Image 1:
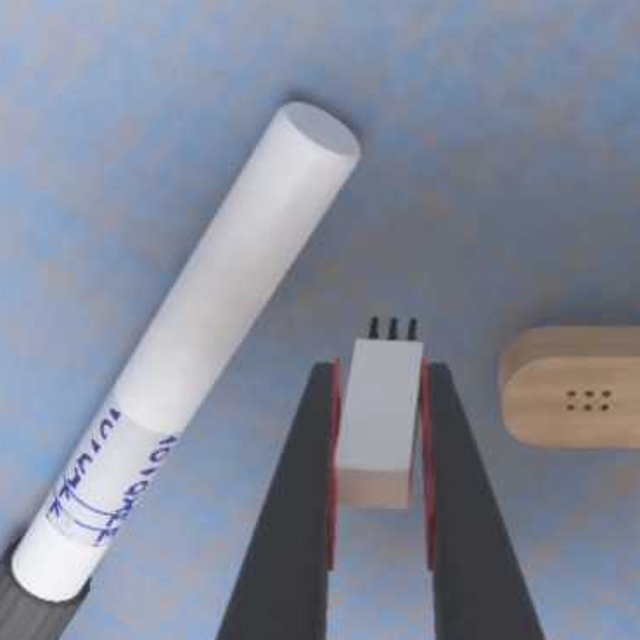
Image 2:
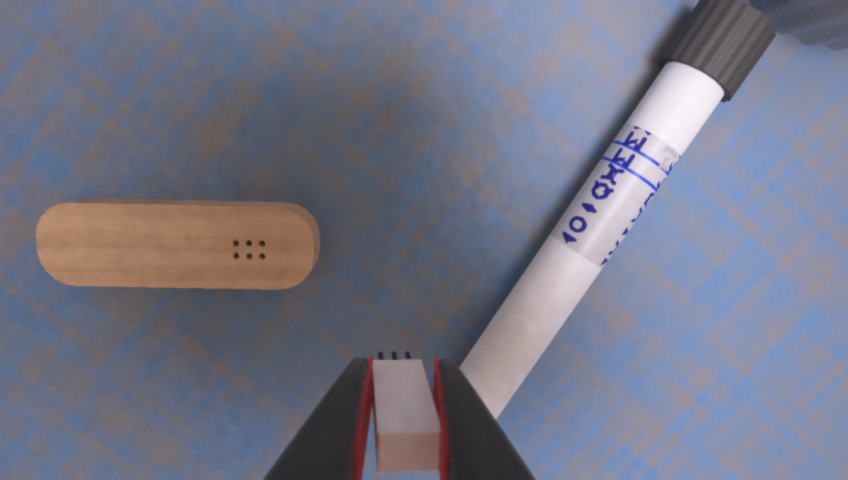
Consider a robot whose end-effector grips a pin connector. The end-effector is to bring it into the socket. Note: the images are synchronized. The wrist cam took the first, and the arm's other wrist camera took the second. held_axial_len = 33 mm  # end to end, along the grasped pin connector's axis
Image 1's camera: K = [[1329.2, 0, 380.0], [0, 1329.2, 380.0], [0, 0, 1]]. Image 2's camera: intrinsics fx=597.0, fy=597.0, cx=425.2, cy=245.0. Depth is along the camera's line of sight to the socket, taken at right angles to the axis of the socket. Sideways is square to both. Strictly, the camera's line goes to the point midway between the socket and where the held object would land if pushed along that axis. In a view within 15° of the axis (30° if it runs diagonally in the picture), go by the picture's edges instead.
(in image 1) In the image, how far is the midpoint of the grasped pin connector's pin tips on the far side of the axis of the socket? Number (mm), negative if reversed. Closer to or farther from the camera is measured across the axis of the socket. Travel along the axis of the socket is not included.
-23
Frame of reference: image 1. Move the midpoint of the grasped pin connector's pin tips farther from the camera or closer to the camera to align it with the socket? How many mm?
Farther, 23 mm
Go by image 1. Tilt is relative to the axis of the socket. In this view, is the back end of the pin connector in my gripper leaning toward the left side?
Yes
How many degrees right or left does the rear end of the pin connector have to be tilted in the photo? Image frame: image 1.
4.9° right.
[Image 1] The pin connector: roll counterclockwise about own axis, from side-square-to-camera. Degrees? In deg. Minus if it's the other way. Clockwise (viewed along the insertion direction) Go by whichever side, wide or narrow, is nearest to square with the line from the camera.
6.5
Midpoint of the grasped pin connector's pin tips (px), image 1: (394,328)
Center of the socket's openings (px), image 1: (588,401)
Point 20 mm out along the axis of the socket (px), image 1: (607,488)
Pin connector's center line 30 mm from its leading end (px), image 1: (373,469)
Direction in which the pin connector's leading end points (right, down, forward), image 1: [0.09, -0.58, 0.81]
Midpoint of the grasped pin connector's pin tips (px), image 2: (393,360)
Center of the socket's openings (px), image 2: (248,250)
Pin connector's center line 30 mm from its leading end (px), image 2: (407,440)
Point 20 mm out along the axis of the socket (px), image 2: (216,274)
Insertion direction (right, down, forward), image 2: [-0.03, -0.19, 0.98]
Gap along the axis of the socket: 9 mm
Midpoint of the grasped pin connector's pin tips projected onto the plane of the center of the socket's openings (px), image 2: (394,343)
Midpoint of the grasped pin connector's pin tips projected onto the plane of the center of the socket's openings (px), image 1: (393,292)
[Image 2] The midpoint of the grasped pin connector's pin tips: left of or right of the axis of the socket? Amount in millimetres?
Right, 34 mm
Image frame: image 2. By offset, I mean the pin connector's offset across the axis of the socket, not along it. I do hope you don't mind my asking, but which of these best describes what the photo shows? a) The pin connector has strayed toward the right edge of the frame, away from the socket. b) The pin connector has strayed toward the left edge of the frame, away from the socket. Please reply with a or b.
a
